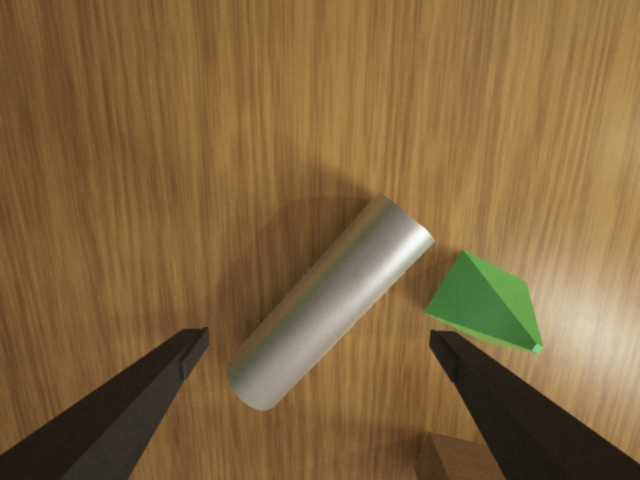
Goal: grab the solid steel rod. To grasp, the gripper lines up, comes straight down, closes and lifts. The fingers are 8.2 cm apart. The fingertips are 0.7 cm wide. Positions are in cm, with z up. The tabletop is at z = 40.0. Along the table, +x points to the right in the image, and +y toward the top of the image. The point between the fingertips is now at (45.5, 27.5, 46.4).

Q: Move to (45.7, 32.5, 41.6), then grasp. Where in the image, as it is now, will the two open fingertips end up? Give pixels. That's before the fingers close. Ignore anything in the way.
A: (239, 192) and (406, 194)

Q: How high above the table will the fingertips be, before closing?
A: 1.6 cm

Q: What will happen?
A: A finger catches its edge, and pushes it aside.

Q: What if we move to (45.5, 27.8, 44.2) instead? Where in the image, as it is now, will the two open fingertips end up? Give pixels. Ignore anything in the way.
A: (227, 301) and (412, 303)

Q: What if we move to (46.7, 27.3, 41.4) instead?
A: (264, 289) and (417, 290)

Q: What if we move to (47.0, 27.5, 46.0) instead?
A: (251, 330) and (464, 332)

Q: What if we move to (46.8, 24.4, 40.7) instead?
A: (271, 331) and (412, 332)
